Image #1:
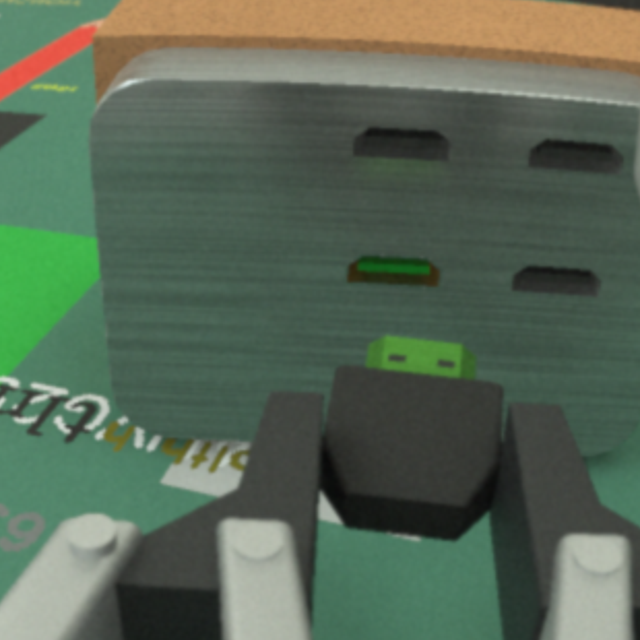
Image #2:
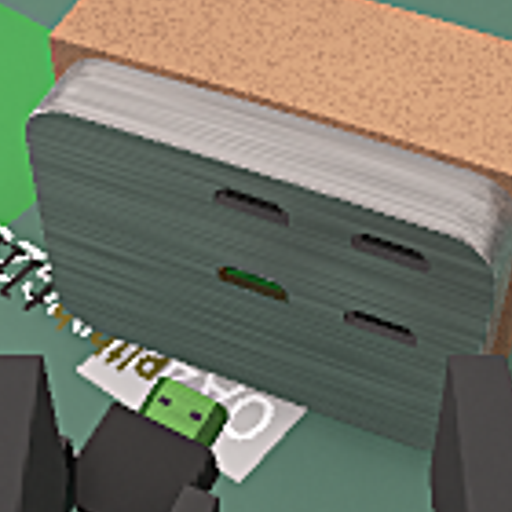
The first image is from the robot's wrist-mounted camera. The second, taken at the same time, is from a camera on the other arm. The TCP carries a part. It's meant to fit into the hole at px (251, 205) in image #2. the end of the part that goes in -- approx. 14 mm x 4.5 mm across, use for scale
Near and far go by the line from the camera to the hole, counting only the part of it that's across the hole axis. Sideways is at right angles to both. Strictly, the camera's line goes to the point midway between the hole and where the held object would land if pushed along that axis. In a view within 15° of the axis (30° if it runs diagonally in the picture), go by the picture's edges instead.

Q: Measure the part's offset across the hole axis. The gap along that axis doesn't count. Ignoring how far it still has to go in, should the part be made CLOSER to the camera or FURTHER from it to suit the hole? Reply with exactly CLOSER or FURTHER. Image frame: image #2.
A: CLOSER
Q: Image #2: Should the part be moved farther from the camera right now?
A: No
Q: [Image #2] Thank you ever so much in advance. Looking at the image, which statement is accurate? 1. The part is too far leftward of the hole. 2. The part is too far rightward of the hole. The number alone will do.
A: 2
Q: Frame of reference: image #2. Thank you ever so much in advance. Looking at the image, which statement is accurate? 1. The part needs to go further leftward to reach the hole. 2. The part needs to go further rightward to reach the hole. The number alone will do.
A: 1
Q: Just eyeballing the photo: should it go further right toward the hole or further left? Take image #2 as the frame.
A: It should go further left.
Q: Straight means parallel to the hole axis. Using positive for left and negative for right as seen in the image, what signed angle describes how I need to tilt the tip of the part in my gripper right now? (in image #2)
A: 2°
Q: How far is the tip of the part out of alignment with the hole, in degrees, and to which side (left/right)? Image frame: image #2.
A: 2 degrees, right
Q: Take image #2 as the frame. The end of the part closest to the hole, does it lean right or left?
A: It leans right.
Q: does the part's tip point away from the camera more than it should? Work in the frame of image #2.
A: no
